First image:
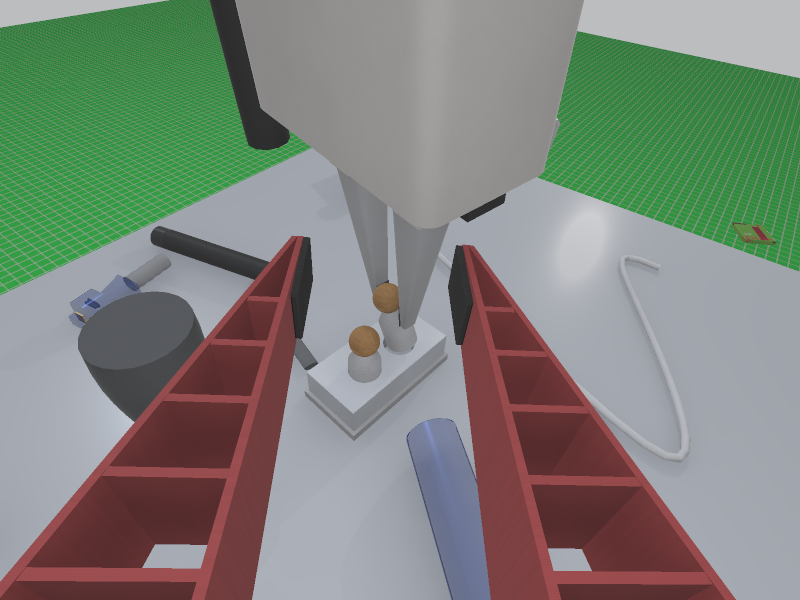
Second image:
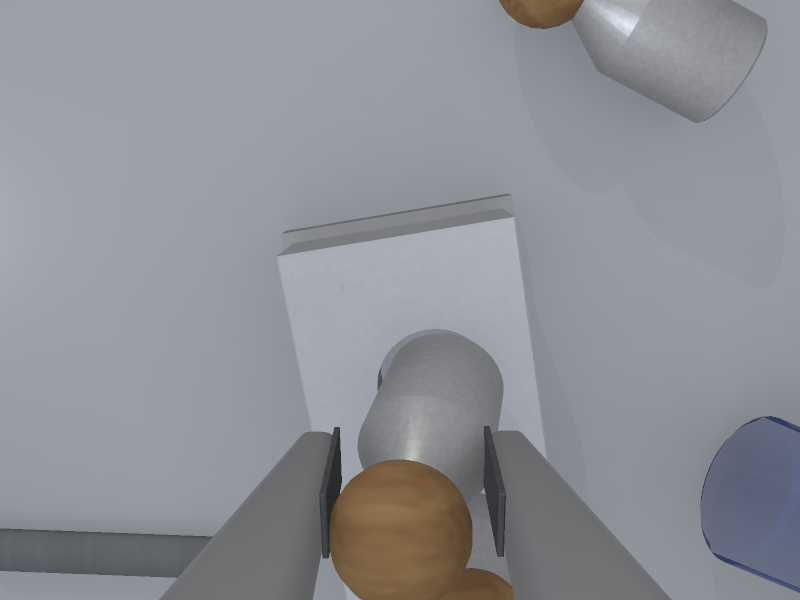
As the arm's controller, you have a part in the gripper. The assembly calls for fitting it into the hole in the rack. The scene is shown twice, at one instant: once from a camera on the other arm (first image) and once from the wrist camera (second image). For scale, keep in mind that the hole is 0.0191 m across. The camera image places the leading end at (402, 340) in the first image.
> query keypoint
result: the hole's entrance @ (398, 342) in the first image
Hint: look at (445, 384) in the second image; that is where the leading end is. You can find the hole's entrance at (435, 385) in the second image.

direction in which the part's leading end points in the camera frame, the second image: [0.20, -0.39, 0.90]
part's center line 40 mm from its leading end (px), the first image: (385, 291)
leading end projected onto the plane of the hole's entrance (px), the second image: (444, 379)
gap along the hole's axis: 3 mm
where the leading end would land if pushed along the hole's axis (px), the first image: (401, 343)
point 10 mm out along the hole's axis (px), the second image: (437, 406)
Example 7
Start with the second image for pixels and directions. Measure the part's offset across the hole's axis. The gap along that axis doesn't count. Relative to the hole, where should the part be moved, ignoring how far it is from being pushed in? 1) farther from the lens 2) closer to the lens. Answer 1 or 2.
1
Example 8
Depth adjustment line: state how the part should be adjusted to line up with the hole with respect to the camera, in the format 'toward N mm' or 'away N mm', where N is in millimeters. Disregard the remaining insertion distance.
away 1 mm
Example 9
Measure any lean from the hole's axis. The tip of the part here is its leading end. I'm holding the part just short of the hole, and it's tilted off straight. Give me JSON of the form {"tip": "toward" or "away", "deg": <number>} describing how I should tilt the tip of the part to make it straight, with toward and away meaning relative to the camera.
{"tip": "away", "deg": 10}
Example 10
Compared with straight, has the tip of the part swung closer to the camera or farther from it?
closer
